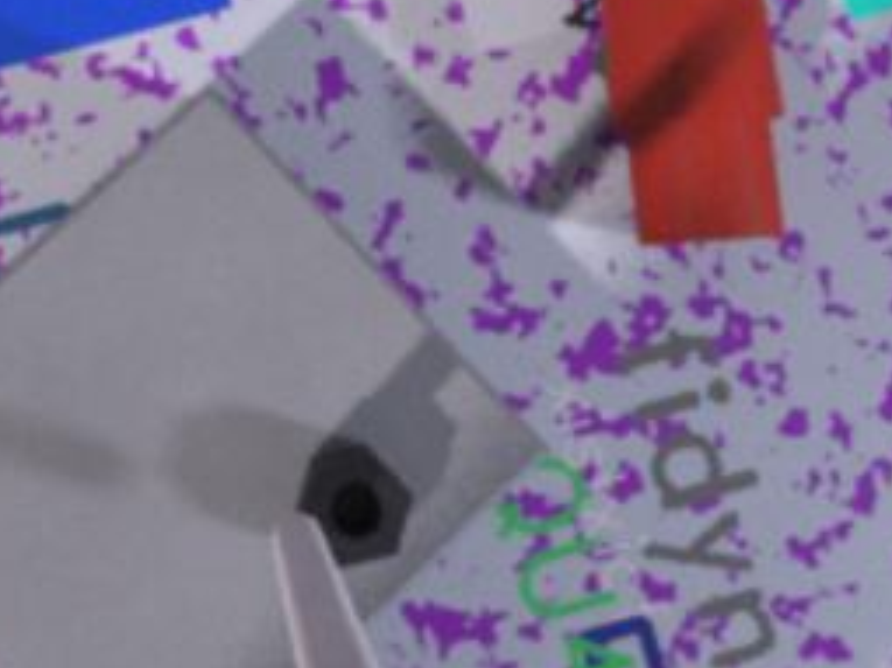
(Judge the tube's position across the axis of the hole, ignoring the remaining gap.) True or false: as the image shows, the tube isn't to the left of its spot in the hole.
False
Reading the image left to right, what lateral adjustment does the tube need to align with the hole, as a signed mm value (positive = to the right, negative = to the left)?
+8.4 mm
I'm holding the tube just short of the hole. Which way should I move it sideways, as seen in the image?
Right.
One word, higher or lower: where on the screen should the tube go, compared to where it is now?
higher
